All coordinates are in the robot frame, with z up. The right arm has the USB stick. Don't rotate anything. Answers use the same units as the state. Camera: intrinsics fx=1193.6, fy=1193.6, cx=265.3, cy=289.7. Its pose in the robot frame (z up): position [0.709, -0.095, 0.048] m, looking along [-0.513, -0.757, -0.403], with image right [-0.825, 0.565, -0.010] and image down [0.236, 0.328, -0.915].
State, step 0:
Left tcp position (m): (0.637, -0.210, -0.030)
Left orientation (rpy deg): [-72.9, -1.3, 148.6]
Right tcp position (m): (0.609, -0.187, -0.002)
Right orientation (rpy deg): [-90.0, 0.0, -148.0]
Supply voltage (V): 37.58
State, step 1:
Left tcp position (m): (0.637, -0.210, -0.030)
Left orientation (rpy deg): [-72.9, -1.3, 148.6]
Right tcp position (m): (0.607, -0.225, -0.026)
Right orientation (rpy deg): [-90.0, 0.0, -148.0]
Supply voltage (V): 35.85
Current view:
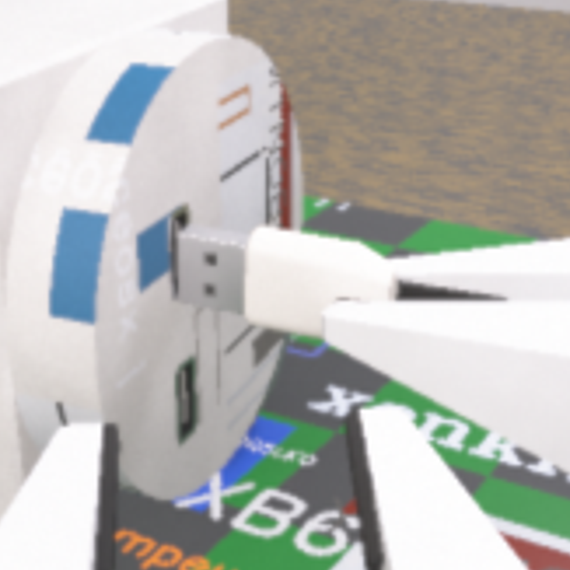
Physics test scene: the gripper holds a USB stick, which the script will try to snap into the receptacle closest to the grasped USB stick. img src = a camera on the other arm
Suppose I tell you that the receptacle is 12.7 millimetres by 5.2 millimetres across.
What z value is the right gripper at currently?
-0.026 m
